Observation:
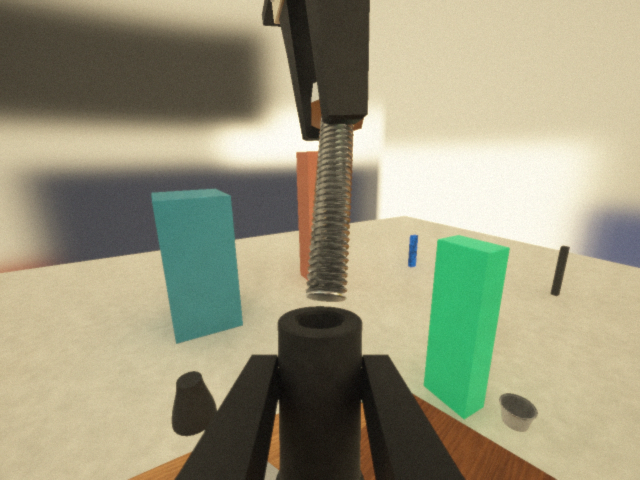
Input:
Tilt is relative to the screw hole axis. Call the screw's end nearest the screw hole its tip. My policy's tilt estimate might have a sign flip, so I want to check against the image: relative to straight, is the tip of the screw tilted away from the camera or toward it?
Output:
The tip is tilted toward the camera.
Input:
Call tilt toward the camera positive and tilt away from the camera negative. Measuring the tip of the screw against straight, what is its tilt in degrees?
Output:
+26.2°
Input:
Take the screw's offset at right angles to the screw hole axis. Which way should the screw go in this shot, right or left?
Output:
It should go left.
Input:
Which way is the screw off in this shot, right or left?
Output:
It's off to the right.
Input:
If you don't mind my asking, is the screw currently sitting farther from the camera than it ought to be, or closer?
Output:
farther
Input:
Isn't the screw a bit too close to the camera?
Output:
No
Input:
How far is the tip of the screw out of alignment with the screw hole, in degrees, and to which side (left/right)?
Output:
3.8 degrees, left
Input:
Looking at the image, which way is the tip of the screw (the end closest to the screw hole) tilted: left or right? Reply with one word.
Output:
left
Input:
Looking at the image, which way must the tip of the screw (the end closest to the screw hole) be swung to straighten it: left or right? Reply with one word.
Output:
right
